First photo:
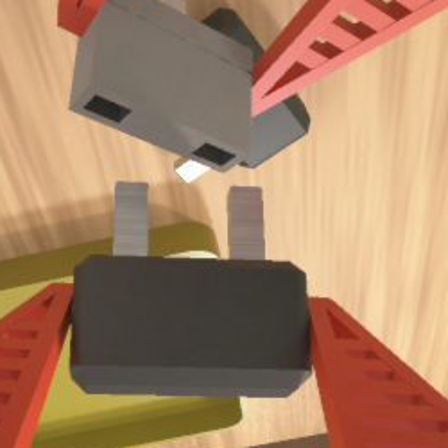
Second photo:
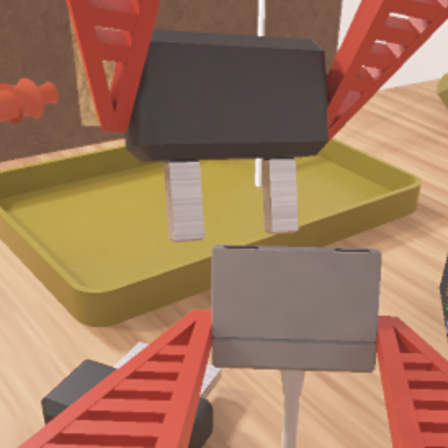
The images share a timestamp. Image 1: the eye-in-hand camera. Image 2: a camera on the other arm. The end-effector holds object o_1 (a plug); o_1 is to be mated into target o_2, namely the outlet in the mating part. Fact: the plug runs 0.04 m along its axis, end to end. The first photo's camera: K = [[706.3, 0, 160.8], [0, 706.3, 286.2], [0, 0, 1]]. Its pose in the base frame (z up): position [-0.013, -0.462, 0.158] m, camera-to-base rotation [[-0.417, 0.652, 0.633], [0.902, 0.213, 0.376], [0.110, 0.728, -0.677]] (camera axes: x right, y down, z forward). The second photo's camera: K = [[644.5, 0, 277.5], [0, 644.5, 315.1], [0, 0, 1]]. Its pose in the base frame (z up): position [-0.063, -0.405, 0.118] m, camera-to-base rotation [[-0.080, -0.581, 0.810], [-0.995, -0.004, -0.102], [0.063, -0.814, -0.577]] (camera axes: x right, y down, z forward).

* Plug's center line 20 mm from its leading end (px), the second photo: (230, 140)

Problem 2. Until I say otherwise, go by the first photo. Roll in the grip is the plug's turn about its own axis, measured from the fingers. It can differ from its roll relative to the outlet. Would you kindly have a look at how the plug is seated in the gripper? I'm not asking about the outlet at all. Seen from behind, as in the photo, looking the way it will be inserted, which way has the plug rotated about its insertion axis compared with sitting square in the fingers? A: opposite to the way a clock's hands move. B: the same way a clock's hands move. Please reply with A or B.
B

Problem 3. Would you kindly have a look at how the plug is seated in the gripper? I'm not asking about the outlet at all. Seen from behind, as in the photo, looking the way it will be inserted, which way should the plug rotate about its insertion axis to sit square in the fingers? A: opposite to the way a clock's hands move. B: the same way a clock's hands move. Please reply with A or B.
A

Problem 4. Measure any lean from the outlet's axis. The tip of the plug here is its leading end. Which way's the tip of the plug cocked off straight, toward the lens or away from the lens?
Toward
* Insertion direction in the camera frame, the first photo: [0.07, -0.93, 0.37]
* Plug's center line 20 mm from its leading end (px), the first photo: (188, 284)
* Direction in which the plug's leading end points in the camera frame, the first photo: [0.01, -0.94, 0.33]

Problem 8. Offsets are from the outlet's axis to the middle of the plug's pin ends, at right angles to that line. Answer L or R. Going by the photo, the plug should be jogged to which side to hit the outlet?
L

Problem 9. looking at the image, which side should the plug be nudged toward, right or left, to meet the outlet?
left
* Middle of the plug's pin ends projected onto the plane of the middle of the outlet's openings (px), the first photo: (188, 182)
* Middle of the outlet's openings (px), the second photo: (296, 248)
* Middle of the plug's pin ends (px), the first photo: (188, 187)
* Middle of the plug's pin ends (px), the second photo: (235, 236)
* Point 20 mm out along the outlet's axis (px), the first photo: (155, 237)
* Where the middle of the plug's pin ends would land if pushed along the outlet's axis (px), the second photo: (235, 241)

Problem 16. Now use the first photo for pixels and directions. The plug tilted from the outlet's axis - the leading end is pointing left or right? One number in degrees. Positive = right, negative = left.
-3

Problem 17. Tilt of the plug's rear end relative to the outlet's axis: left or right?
Right
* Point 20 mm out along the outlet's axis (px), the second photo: (300, 144)

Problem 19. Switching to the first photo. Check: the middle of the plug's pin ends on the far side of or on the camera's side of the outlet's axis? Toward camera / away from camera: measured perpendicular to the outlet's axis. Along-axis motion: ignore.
Far side

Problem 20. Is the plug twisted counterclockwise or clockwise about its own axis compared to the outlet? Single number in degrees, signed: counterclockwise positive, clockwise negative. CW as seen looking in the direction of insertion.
29
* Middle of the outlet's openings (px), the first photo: (163, 133)
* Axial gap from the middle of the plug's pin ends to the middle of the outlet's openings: 1 mm

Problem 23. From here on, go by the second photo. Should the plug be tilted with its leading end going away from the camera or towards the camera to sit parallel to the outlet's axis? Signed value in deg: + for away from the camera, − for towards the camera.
0

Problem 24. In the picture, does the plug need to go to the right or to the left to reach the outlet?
It needs to go to the right.

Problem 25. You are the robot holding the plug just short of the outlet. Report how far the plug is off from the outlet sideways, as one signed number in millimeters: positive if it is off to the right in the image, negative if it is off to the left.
-13 mm
